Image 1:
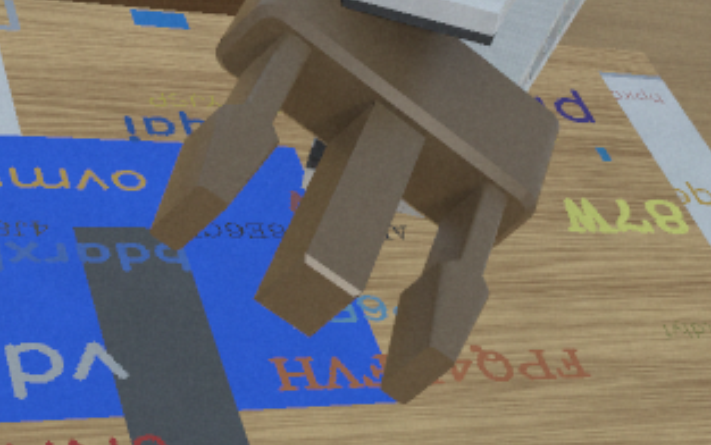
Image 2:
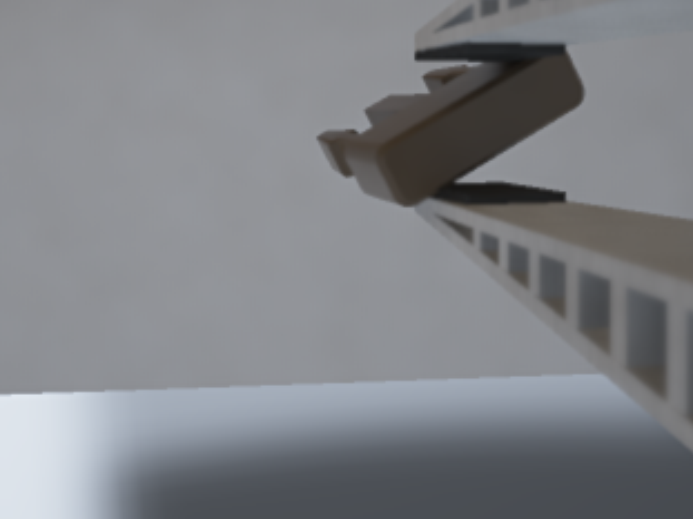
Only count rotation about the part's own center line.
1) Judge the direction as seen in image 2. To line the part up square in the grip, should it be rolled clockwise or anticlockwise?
Clockwise

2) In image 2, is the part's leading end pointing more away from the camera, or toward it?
Away

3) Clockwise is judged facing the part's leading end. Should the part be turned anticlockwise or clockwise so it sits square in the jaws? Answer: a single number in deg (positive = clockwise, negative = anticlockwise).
-28.7

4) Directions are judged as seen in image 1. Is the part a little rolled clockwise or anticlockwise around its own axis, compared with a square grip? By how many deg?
28.7 degrees clockwise

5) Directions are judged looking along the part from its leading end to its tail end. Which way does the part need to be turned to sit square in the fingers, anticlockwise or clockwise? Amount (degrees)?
28.7 degrees anticlockwise
